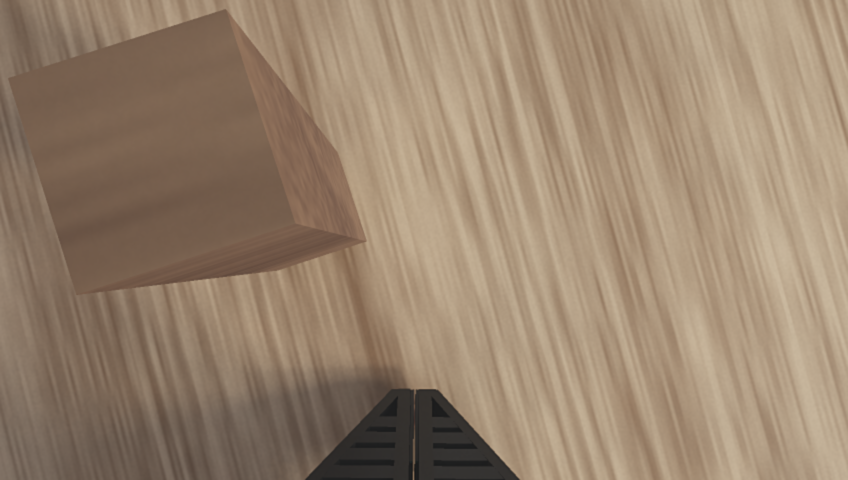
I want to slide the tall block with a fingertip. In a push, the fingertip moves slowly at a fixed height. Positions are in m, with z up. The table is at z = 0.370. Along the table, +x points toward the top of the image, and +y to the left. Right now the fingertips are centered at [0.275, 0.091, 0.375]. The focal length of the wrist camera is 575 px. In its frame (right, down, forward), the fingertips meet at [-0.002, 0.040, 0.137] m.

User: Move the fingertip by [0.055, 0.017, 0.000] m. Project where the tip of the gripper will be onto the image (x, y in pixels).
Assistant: [343, 178]

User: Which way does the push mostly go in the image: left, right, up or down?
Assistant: up

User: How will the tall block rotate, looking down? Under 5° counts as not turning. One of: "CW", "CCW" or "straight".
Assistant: CCW
